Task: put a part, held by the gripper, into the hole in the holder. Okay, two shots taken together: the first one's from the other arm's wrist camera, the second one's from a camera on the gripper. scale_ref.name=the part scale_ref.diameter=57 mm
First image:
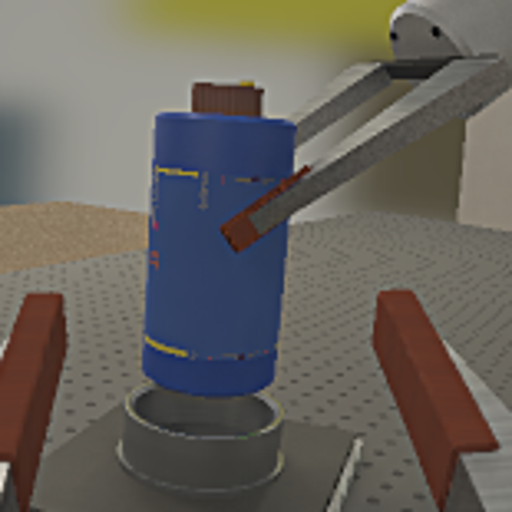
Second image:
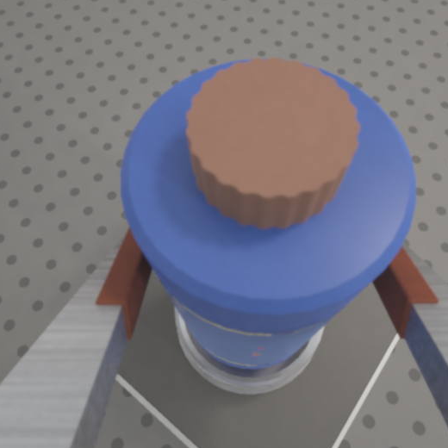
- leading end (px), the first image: (208, 374)
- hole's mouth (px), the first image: (204, 404)
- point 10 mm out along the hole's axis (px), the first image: (206, 383)
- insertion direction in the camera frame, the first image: [-0.06, 0.97, 0.22]
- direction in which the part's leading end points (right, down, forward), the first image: [-0.06, 0.97, 0.22]
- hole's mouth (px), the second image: (249, 304)
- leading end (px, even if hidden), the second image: (249, 298)
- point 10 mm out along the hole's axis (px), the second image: (250, 299)
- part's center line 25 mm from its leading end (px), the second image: (251, 281)
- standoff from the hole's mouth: 14.0 mm
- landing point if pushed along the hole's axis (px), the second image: (248, 305)
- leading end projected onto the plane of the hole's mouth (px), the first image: (205, 405)
